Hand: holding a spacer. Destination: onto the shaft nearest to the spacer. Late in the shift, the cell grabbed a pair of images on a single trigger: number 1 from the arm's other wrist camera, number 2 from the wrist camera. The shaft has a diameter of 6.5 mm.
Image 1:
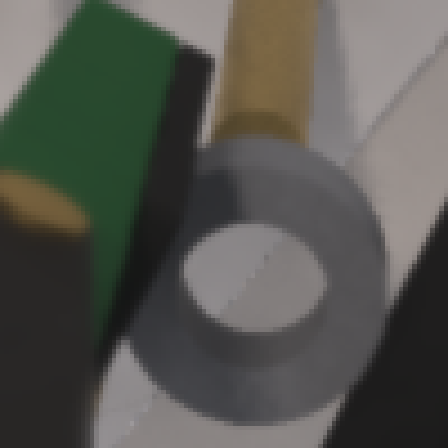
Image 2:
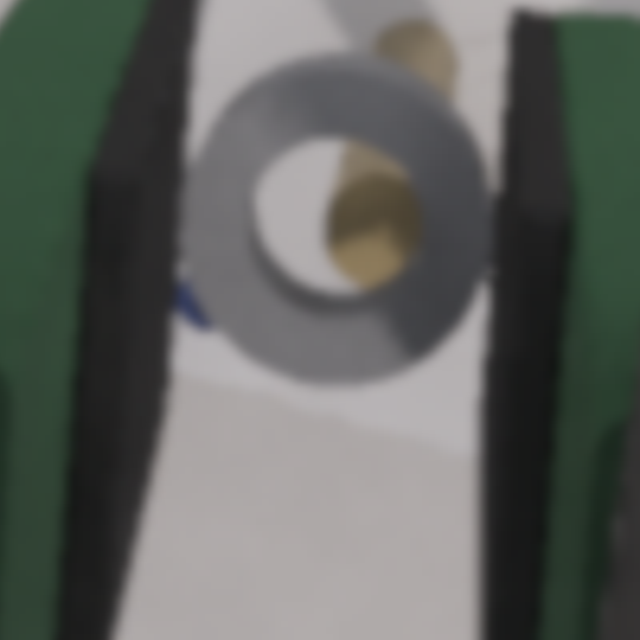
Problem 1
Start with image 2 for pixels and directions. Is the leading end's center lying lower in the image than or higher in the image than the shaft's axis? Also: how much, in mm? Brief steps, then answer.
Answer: Leading end at (341, 204), shaft at (380, 232)
Gap along the axis ≈ 7.6 mm
Pushed straight on, it lands at (349, 172)
Its miss has a component of 59.7 px toward the top of the picture
Scale that way ≈ 18.47 px/mm
Offset = 59.7 / 18.47 = 3.2 mm
Answer: 3.2 mm higher
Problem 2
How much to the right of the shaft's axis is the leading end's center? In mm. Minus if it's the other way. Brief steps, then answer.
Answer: Leading end at (341, 204), shaft at (380, 232)
Gap along the axis ≈ 7.6 mm
Pushed straight on, it lands at (349, 172)
Its miss has a component of 30.4 px left
Scale that way ≈ 18.17 px/mm
Offset = 30.4 / 18.17 = 1.7 mm
Answer: -1.7
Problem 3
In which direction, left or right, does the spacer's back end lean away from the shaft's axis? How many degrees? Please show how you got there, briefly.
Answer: Leading end at (341, 204)
10 mm back along its center line: (329, 251)
If it were straight, that would be at (329, 251)
The difference has a component of 0.0 px left
At about 20.08 px/mm, that's 0.0 / 20.08 = 0.0 mm
Its back end leans asin(0.0 / 10) = 0° that way
Answer: 0°
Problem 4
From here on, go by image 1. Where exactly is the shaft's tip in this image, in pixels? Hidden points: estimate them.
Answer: (256, 158)
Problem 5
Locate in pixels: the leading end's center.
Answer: (256, 261)
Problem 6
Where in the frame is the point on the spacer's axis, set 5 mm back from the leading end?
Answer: (252, 295)
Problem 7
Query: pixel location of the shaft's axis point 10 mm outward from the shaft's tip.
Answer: (248, 219)
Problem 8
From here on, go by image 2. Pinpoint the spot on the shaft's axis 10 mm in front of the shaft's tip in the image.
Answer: (371, 279)
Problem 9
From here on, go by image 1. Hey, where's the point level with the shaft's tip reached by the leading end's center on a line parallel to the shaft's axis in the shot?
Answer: (261, 213)
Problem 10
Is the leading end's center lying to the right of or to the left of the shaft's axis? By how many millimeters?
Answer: 0.8 mm right
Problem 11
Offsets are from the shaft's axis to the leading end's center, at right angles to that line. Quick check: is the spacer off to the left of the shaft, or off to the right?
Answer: It's off to the right.
